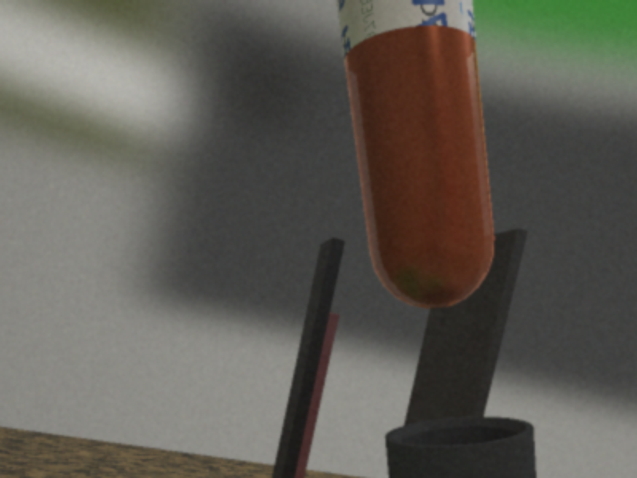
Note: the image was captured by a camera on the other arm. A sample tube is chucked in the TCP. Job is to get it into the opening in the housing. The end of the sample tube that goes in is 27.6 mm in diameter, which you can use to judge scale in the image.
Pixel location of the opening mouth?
(458, 430)
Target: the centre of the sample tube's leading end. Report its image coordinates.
(438, 307)
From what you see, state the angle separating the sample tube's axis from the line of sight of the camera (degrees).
88 degrees
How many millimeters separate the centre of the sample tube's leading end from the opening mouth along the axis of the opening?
29.4 mm
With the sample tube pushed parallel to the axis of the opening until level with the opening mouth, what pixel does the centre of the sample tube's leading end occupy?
(447, 435)
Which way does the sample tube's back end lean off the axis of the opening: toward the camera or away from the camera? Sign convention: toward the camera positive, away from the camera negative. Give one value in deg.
3
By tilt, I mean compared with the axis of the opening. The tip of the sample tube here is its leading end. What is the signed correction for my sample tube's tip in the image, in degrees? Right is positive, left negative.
-2°
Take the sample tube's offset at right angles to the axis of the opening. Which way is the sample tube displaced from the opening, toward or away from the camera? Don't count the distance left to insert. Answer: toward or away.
toward
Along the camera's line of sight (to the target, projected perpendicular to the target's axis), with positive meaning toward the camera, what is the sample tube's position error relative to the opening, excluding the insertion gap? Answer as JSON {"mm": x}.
{"mm": 5.1}
